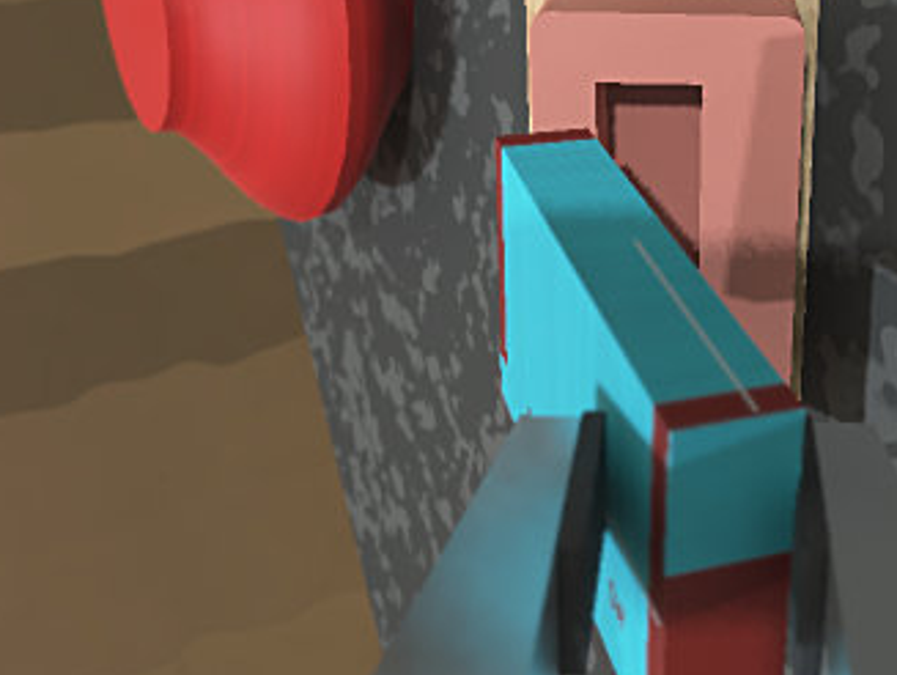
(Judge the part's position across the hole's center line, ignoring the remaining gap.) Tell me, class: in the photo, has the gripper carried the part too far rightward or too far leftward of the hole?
It has carried it too far leftward.

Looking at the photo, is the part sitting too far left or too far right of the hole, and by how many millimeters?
Too far left, 11 mm

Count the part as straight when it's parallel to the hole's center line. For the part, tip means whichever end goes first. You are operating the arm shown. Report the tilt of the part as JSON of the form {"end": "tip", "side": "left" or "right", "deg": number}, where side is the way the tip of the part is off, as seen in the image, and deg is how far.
{"end": "tip", "side": "left", "deg": 21}
